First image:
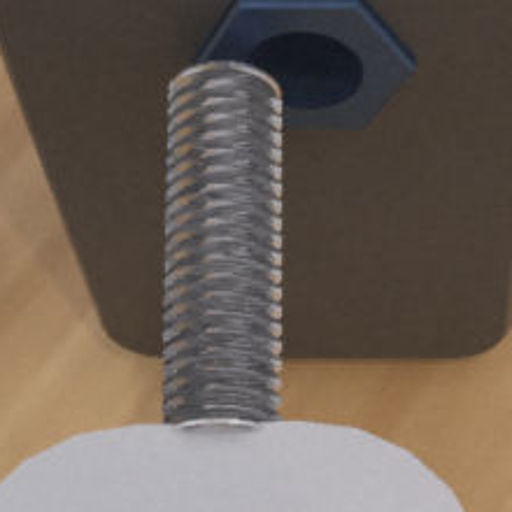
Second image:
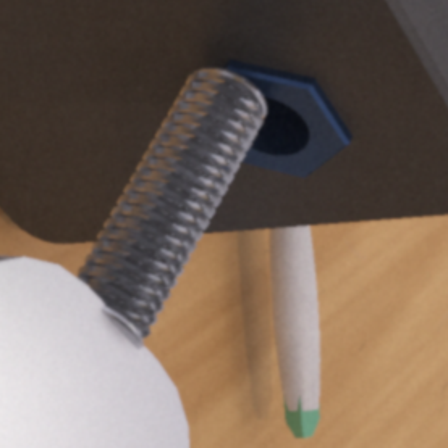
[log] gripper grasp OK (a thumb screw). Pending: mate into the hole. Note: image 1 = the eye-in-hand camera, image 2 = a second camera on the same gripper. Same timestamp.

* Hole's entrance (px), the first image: (304, 71)
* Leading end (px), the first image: (225, 89)
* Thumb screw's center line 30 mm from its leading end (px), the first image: (221, 414)
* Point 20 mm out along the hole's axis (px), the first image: (297, 269)
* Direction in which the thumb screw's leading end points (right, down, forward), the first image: [-0.03, -0.96, 0.29]
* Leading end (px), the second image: (228, 94)
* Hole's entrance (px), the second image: (266, 126)
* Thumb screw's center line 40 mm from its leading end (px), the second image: (66, 387)
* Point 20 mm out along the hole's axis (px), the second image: (210, 259)
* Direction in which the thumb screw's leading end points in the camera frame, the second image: [0.48, -0.78, 0.41]
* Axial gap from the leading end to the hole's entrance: 1 mm
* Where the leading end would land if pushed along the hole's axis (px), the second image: (232, 86)
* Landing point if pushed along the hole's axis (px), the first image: (225, 78)
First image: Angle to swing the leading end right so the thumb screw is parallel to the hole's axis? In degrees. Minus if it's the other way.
2
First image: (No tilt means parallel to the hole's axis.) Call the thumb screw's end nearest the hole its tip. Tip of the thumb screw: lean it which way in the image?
Right
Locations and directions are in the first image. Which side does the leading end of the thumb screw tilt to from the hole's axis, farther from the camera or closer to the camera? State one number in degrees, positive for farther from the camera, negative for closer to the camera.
-7
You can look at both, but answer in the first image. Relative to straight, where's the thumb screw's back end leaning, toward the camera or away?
It's leaning away from the camera.
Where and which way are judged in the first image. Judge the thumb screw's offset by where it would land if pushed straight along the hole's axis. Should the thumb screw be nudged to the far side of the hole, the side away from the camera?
No
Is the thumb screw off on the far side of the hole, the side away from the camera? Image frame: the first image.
Yes
